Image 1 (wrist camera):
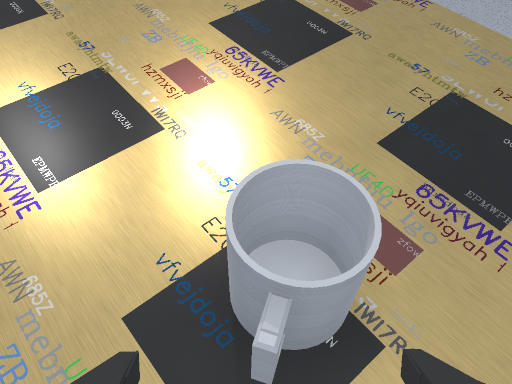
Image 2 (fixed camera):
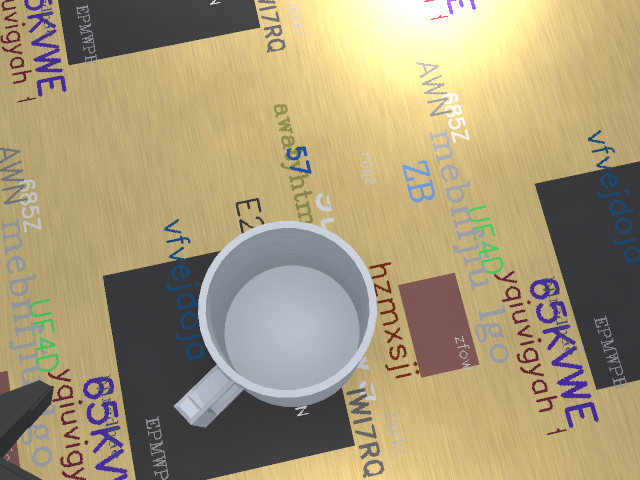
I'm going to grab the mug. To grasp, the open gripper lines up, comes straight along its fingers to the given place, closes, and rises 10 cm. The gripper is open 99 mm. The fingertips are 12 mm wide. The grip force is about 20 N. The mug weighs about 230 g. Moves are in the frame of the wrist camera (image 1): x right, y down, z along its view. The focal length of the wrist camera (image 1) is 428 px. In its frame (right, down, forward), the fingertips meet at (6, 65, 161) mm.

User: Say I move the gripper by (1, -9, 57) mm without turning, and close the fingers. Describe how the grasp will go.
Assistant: It's held firmly, and lifts cleanly.

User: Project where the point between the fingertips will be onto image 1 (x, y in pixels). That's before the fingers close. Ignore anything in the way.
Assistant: (268, 300)
